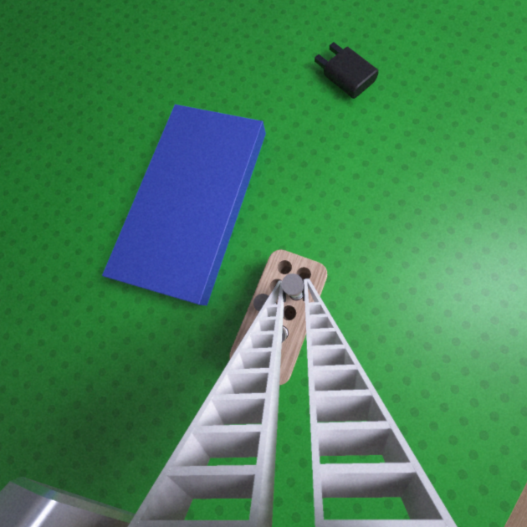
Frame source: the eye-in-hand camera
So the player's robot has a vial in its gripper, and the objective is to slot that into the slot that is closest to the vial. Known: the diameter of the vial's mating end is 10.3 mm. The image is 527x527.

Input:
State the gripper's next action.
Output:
It's lined up and straight, so push it straight in.

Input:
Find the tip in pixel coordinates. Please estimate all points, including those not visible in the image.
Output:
(296, 293)

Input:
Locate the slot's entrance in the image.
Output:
(296, 293)

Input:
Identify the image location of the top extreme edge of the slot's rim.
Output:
(296, 285)

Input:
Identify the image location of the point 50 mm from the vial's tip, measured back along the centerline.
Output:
(292, 284)

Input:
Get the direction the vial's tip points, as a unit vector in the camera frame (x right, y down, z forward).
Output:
[0.07, 0.18, 0.98]

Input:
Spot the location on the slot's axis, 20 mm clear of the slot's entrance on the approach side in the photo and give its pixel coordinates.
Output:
(294, 290)

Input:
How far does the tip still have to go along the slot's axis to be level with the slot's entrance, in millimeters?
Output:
Hard to tell when looking along the axis: roughly 0 to 7 mm. A side view would settle it.

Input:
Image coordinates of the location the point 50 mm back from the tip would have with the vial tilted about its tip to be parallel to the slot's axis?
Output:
(292, 284)

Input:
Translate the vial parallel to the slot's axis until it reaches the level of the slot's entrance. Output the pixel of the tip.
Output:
(296, 293)
